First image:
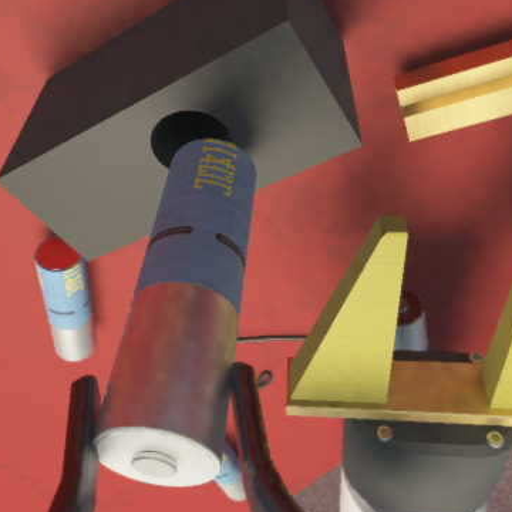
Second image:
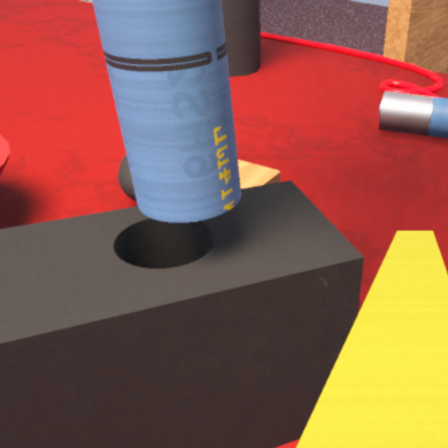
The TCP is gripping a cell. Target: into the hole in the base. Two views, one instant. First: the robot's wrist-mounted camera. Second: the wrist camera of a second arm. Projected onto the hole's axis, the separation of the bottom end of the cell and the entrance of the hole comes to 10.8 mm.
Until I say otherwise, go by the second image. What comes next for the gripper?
Swing the cell's back end 3° right, pivoting on its tip. Shift the cell 6.1 mm left and 2.0 mm to the far side. Then push it straight in.

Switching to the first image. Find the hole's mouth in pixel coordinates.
(191, 145)

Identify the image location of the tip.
(213, 172)

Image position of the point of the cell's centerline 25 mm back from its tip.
(198, 248)

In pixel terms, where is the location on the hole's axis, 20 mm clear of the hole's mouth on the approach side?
(183, 198)

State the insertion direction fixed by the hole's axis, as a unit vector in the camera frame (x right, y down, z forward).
[0.07, -0.68, 0.73]

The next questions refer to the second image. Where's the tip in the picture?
(190, 198)

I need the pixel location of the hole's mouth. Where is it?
(165, 240)

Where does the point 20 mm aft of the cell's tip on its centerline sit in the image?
(174, 102)

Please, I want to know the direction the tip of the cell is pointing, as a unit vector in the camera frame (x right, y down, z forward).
[0.01, 0.82, 0.58]

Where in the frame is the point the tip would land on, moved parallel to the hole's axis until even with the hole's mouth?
(194, 242)

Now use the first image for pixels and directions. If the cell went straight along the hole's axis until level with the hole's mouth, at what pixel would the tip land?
(216, 144)
